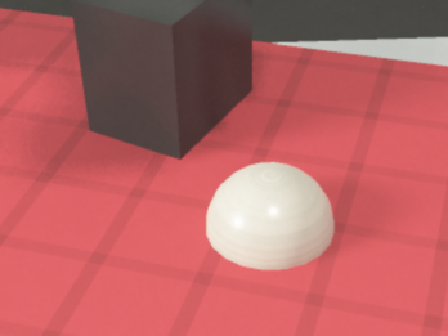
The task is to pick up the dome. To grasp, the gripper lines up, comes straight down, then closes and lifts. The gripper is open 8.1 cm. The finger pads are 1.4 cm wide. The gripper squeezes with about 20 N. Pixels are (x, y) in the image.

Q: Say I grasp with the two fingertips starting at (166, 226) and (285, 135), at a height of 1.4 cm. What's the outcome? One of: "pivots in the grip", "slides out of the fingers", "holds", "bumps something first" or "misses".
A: slides out of the fingers
